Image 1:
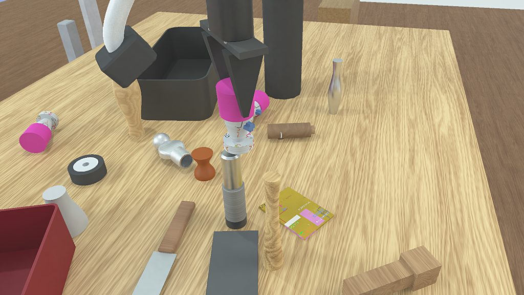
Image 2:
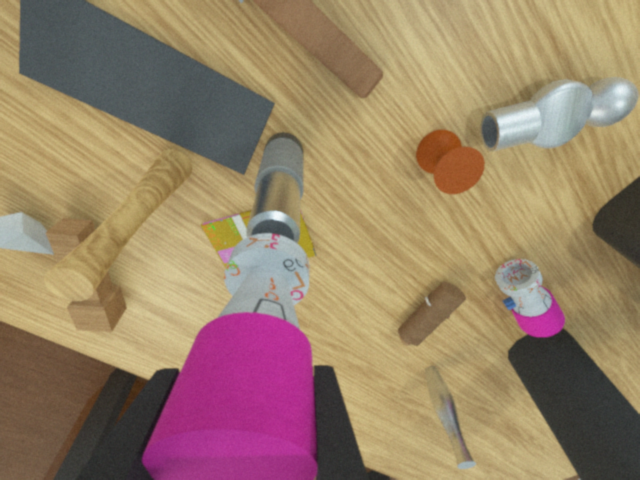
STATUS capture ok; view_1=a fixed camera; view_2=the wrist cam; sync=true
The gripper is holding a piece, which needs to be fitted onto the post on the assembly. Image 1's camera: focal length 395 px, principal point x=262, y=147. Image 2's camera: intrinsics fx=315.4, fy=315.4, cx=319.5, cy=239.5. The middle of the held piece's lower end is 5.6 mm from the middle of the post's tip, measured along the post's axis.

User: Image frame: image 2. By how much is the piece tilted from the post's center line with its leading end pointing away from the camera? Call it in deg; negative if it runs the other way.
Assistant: -1

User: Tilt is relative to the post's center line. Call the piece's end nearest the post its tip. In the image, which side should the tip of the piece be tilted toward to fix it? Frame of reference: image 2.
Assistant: Left

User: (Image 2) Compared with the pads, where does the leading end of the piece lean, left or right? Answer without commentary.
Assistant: right

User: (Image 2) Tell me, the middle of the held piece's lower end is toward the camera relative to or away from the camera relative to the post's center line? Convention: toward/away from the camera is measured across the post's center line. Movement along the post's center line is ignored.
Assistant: away

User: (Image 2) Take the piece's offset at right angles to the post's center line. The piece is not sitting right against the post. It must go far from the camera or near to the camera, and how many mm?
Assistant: Near to the camera, by 8.7 mm.
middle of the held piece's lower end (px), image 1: x=238, y=145
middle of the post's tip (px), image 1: x=230, y=152
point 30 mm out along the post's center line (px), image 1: x=227, y=125
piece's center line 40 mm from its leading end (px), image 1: x=236, y=109
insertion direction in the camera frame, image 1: [0.03, 0.82, 0.57]
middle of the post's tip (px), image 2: x=272, y=237
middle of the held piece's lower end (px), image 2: x=269, y=265
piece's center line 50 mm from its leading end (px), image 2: x=244, y=403
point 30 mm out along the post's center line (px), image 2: x=264, y=297
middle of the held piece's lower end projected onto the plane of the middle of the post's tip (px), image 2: x=271, y=256
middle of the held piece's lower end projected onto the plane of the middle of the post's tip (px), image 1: x=239, y=150
